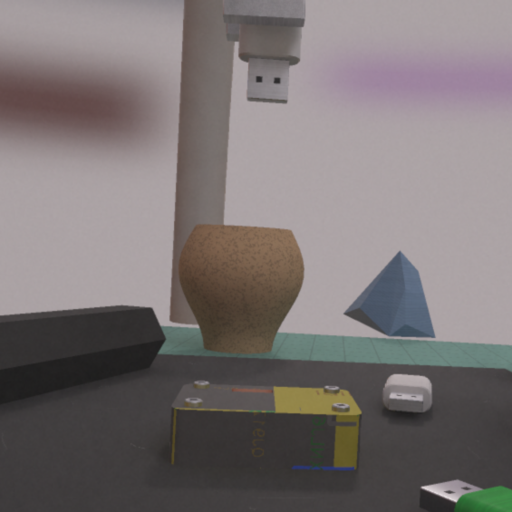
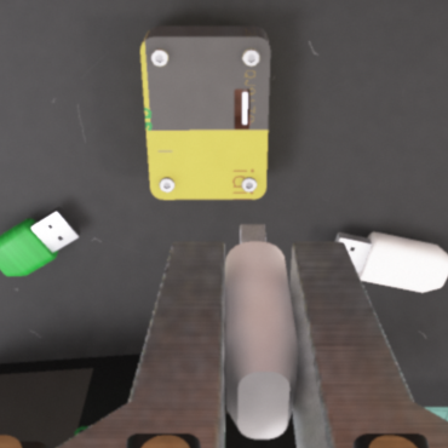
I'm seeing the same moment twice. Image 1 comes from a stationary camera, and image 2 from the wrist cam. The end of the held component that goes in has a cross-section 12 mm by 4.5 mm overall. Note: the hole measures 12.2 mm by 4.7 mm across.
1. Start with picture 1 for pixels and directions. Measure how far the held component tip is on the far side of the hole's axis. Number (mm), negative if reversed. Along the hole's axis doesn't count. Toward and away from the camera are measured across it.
0.0
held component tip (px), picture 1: (267, 101)
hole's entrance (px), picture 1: (252, 390)
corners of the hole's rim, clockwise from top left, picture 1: (232, 388), (272, 389), (273, 392), (231, 391)
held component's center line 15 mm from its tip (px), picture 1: (269, 50)
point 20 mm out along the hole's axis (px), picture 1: (255, 323)
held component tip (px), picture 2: (252, 251)
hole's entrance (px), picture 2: (242, 109)
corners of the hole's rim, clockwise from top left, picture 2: (234, 89), (250, 89), (249, 129), (234, 129)
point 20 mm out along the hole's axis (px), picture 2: (243, 132)
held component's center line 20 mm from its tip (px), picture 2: (256, 312)
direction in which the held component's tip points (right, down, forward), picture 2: [-0.01, -0.55, 0.84]
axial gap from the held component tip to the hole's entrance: 86.2 mm
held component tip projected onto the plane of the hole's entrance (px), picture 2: (242, 109)
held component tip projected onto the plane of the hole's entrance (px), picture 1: (252, 390)
